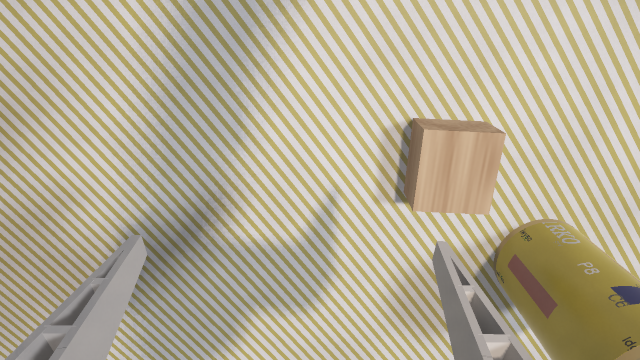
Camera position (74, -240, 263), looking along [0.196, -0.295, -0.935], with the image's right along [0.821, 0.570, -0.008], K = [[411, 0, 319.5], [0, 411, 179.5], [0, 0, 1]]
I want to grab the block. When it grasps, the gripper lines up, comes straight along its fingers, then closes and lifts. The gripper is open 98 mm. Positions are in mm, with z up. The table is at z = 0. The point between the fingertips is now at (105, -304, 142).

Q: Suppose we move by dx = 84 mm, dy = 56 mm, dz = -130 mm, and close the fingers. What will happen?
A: It's held firmly, and lifts cleanly.

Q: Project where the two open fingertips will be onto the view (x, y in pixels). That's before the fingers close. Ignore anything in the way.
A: (387, 145) and (542, 148)

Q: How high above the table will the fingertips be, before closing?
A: 12 mm

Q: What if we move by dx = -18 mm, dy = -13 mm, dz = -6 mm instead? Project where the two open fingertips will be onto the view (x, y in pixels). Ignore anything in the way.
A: (89, 236) and (367, 241)

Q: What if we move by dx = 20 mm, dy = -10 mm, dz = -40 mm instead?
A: (211, 238) and (431, 243)

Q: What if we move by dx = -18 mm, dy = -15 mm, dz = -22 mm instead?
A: (109, 221) and (360, 226)

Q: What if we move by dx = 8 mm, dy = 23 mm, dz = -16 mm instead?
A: (211, 189) and (481, 194)
